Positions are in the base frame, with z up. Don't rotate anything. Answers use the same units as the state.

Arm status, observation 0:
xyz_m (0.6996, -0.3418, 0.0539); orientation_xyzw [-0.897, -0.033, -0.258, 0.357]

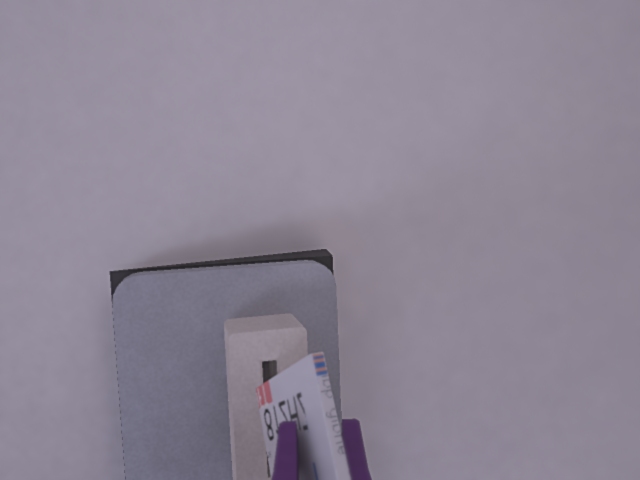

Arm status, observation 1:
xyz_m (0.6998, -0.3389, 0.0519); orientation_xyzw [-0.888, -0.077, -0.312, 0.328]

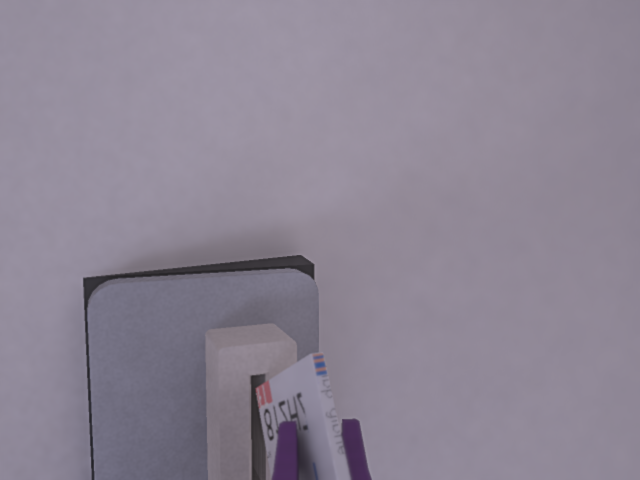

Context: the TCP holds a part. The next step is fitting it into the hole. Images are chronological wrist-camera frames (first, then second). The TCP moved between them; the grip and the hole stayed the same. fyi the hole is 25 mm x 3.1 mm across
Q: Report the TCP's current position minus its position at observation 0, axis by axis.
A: (0.0002, 0.0029, -0.0020)
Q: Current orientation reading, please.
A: [-0.888, -0.077, -0.312, 0.328]
